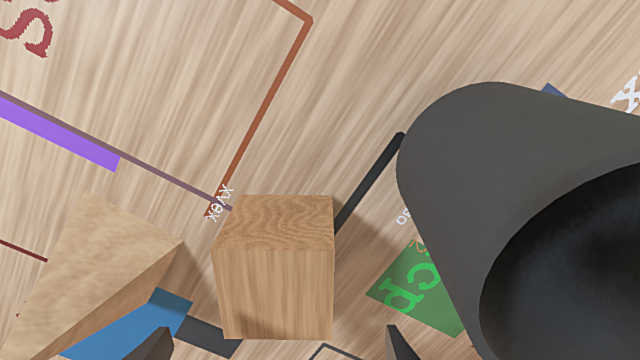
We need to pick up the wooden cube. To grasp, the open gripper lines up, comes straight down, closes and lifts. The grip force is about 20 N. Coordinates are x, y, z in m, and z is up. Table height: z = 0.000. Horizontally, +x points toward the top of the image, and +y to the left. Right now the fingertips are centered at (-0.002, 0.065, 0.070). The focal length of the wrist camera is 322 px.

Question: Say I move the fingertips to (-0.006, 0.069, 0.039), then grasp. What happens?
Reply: It's held firmly, and lifts cleanly.

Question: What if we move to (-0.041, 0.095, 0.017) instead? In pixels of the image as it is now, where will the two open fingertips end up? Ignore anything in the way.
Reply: (173, 304) and (308, 303)
